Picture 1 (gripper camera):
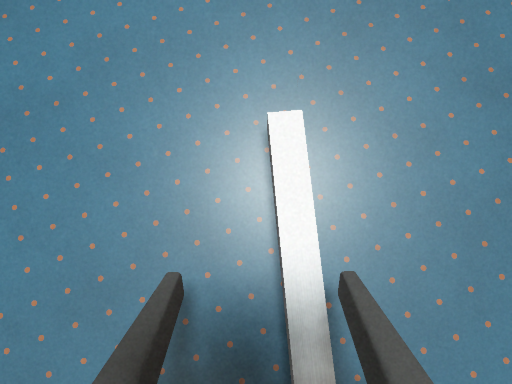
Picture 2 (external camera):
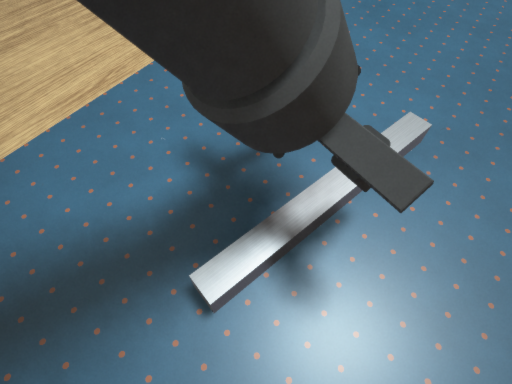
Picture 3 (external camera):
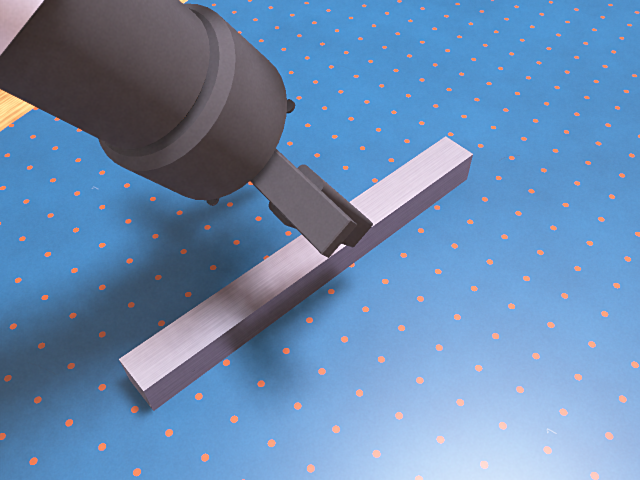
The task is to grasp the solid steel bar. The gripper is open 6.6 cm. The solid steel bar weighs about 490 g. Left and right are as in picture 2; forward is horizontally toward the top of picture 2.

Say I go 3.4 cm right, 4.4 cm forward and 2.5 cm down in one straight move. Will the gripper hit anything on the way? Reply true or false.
true
